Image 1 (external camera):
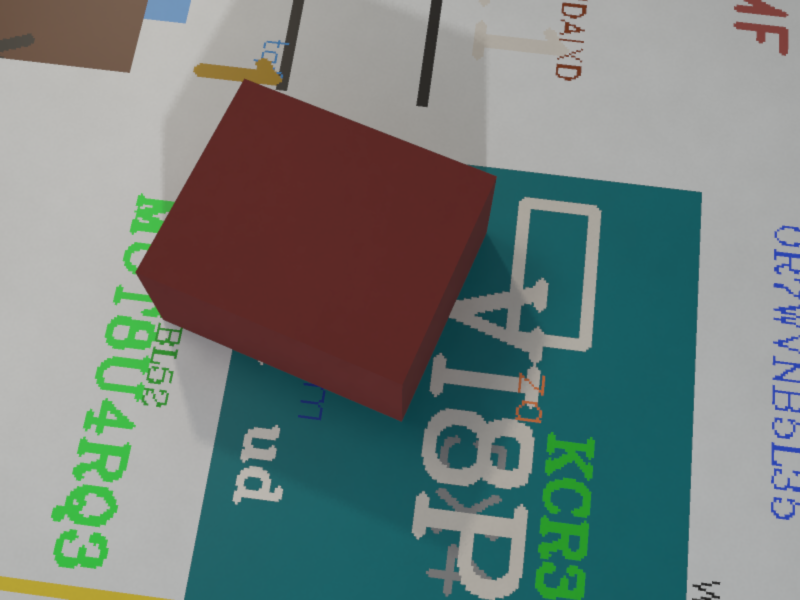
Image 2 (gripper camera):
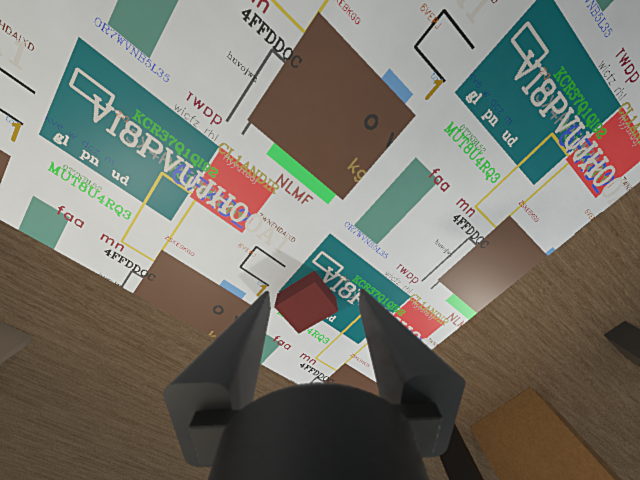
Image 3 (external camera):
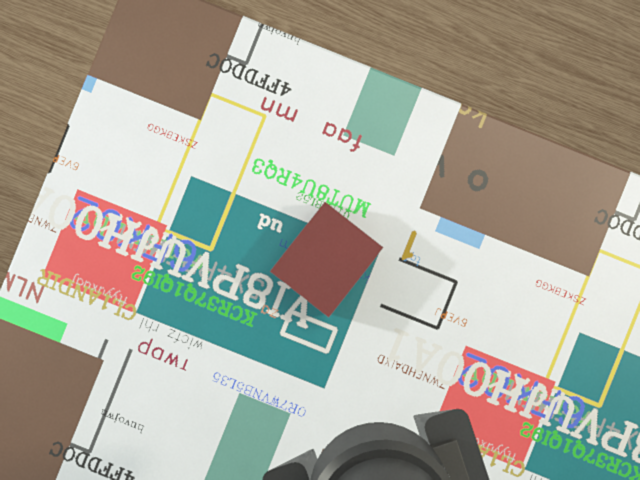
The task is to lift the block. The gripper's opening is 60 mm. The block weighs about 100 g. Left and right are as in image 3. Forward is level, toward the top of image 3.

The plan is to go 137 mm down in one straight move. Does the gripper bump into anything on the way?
No
